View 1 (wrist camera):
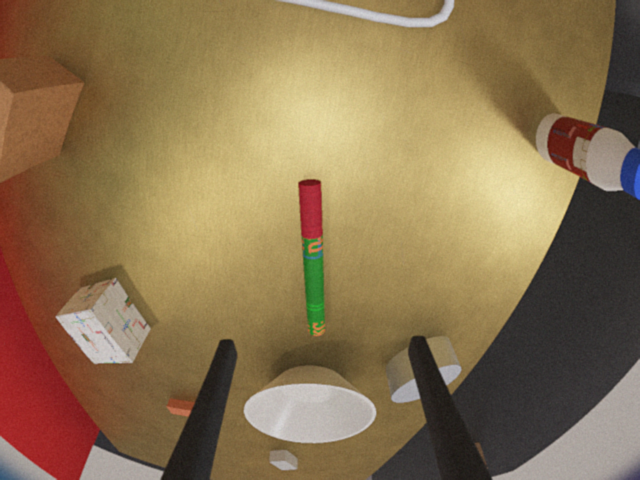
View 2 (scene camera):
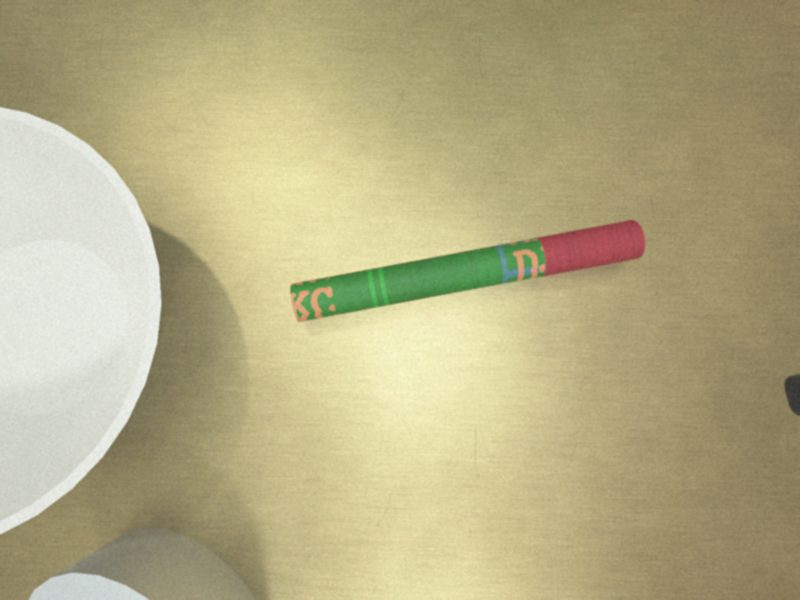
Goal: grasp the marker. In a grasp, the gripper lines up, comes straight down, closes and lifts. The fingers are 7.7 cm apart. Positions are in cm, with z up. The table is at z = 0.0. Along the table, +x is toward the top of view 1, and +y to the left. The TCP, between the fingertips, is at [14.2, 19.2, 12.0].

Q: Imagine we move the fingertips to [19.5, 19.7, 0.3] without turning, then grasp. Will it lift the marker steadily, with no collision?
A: No.

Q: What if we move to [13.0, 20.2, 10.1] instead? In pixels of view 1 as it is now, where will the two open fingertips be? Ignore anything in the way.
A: [227, 334] and [376, 333]

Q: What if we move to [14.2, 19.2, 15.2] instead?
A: [220, 409] and [426, 405]

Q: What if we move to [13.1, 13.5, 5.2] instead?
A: [349, 279] and [459, 274]

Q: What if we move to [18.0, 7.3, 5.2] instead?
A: [456, 209] and [548, 212]

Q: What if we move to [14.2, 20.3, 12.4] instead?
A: [209, 352] and [386, 353]

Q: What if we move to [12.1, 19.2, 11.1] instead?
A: [246, 361] and [397, 358]

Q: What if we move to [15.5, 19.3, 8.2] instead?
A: [244, 275] and [394, 272]

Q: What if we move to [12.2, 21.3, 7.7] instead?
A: [222, 315] and [351, 315]
